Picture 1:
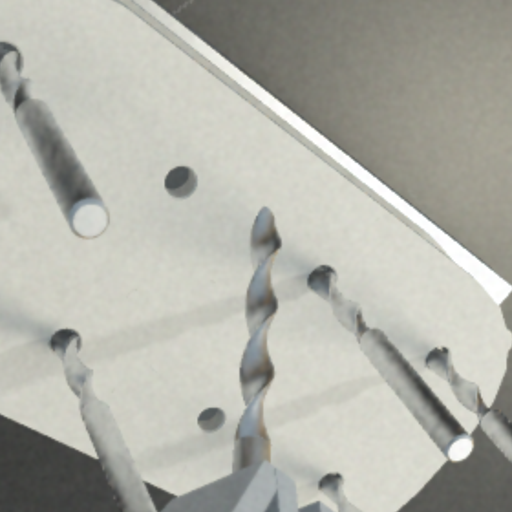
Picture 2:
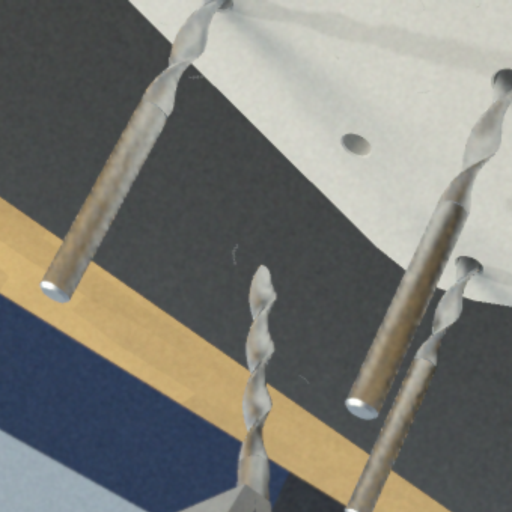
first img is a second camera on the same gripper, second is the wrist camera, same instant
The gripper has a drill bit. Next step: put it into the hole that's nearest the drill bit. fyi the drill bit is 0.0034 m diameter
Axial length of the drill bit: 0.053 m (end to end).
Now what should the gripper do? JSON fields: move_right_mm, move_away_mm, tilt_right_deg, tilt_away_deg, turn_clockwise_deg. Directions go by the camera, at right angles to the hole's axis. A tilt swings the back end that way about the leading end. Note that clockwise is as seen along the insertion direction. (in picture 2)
{"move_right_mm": 3.2, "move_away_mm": -4.2, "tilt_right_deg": -17, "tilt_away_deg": 23, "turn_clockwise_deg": 0}
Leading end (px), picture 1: (267, 218)
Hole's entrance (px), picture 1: (180, 182)
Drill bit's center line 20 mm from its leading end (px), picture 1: (257, 366)
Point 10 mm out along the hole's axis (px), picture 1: (205, 218)
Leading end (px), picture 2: (264, 275)
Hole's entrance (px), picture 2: (356, 146)
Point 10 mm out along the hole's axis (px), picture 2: (324, 211)
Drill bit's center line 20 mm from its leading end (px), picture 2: (257, 397)
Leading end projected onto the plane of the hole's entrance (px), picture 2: (325, 152)
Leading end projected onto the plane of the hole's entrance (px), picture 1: (212, 149)
